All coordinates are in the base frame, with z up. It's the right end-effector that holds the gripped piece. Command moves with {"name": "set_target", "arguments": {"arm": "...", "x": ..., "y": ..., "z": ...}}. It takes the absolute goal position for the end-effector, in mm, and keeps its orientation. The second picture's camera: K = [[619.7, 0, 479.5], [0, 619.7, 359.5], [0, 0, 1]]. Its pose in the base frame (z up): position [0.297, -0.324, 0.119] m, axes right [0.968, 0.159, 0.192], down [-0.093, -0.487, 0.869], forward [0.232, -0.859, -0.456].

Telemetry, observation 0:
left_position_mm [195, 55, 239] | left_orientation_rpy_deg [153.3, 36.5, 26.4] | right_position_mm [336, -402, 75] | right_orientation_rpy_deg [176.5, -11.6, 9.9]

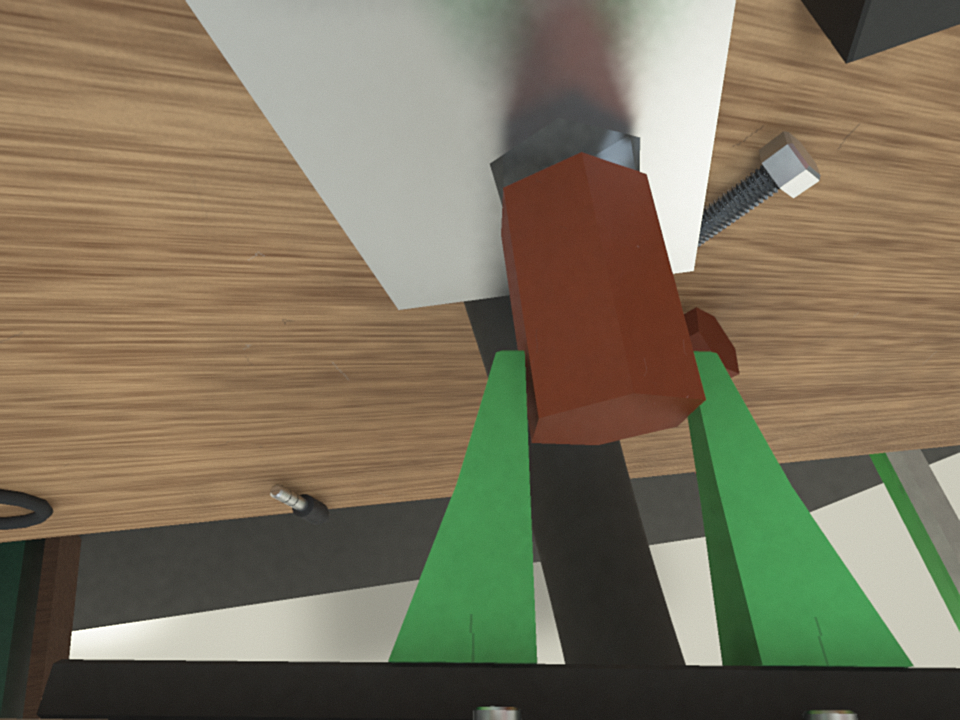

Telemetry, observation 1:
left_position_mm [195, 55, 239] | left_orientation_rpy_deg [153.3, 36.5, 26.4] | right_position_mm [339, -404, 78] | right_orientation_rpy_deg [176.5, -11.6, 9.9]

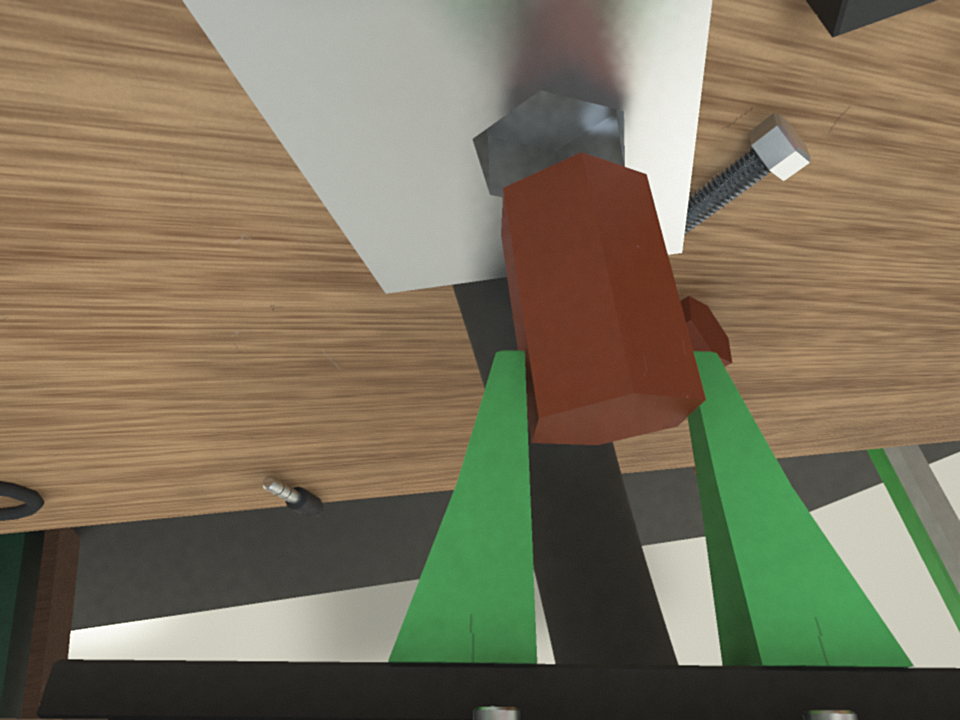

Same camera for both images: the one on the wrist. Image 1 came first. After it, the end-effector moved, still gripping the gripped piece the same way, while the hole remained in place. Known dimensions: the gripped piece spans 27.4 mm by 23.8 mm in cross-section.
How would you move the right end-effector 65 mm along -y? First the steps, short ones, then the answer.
Now at [339, -404, 78]
Move by [0, -65, 0]
x: 339 + 0 = 339
y: -404 - 65 = -469
z: 78 + 0 = 78
Answer: {"name": "set_target", "arguments": {"arm": "right", "x": 339, "y": -469, "z": 78}}
